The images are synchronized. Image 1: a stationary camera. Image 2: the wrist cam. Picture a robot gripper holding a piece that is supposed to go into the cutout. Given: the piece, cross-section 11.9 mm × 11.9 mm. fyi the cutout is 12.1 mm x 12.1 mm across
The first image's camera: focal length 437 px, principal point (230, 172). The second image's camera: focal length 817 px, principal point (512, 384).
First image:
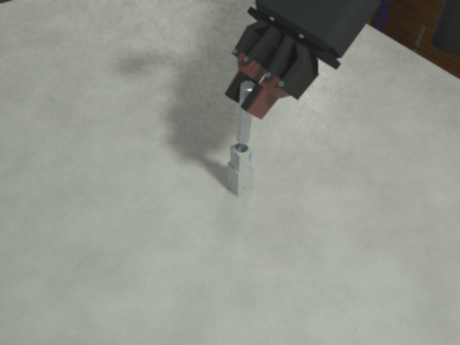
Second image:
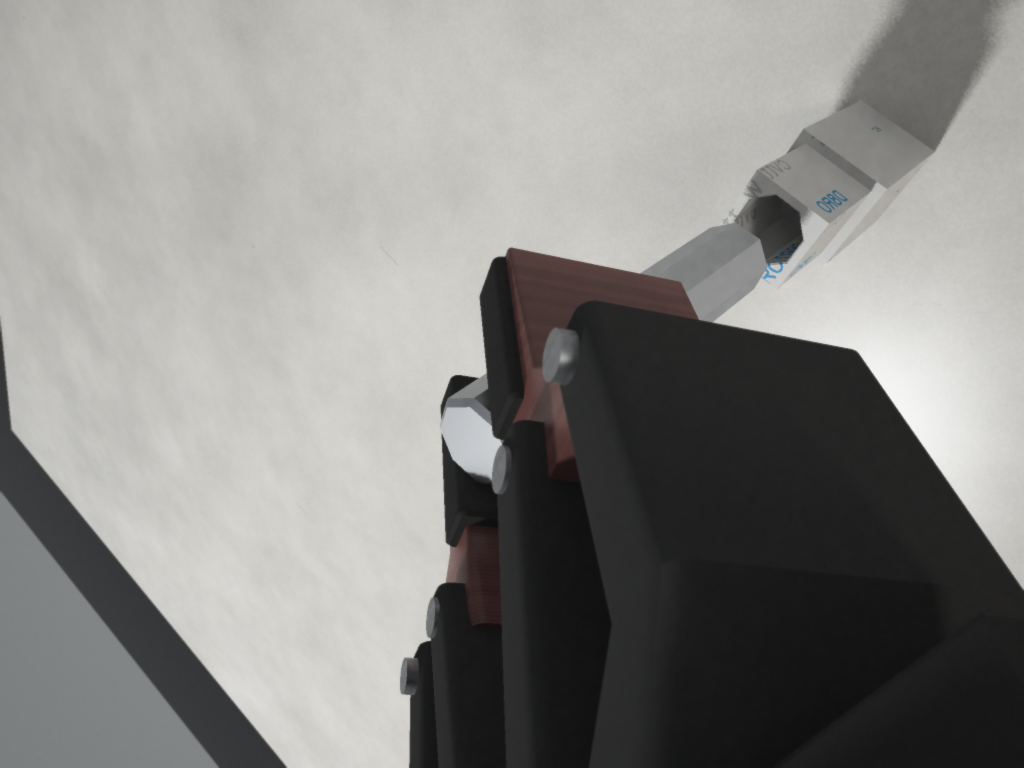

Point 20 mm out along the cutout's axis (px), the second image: (718, 263)

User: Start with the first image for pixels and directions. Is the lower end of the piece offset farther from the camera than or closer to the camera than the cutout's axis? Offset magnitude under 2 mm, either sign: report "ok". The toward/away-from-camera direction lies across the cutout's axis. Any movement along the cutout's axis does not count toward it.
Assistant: ok

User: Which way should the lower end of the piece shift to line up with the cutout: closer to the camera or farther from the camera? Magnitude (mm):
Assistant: Farther, 1 mm
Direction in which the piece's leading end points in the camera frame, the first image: [-0.04, 0.62, 0.78]
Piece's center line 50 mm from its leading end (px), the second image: (555, 386)
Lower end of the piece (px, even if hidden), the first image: (242, 139)
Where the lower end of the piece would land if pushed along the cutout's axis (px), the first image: (242, 148)
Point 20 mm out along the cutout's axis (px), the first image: (242, 132)
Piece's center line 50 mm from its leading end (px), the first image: (246, 99)
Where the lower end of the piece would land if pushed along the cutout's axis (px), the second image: (762, 237)
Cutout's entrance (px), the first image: (241, 147)

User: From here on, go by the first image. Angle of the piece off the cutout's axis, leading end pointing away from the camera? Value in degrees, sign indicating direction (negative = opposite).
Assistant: 4

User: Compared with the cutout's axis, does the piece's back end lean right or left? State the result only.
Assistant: Right

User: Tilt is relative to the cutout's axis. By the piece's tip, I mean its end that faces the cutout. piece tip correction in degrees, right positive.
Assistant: 2

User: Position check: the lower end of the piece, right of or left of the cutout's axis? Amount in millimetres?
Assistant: Right, 1 mm

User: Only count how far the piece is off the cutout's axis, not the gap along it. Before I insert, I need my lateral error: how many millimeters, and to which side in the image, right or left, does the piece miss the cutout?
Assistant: 1 mm, right
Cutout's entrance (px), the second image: (767, 230)
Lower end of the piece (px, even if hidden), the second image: (734, 256)

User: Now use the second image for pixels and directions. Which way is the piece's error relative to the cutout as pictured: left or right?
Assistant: Left

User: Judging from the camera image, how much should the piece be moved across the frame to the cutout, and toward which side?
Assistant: 1 mm toward the right
